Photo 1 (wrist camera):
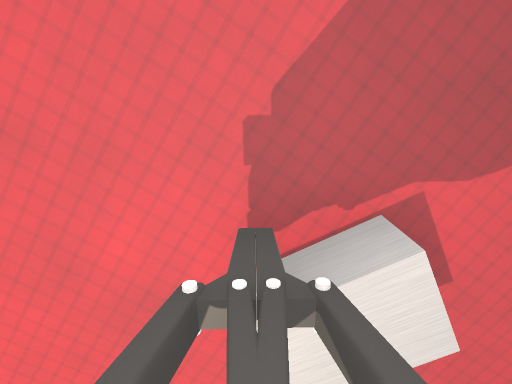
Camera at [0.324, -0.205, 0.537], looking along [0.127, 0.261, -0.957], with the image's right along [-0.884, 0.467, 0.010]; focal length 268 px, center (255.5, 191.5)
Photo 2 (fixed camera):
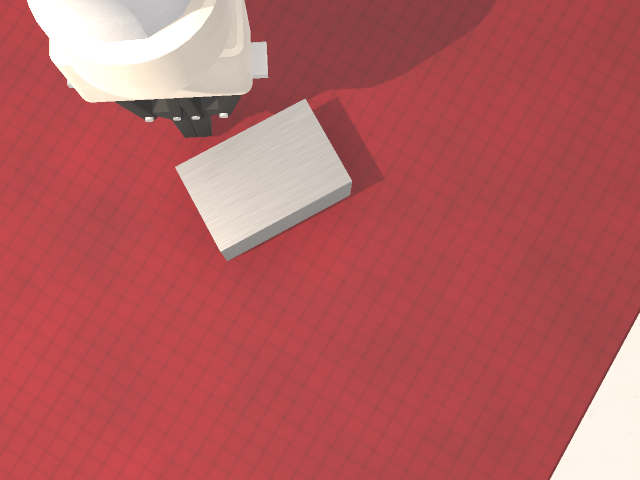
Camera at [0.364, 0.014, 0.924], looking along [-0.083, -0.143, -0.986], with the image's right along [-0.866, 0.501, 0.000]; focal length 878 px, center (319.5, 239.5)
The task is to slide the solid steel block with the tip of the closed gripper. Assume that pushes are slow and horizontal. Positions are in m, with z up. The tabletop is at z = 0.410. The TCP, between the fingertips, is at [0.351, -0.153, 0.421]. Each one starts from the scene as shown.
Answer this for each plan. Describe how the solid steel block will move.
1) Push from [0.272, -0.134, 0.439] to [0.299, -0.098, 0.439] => It slides, and turns clockwise by about 15° (seen from above).
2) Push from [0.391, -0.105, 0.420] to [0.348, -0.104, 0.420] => It slides along with almost no turn.
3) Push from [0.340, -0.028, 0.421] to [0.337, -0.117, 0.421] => It slides, and turns clockwise by about 30° (seen from above).
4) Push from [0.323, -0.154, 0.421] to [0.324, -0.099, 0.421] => It slides, and turns clockwise by about 30° (seen from above).
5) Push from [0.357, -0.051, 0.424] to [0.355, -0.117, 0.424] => It slides, and turns clockwise by about 45° (seen from above).
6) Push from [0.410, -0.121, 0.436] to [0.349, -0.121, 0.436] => It slides, and turns clockwise by about 20° (seen from above).
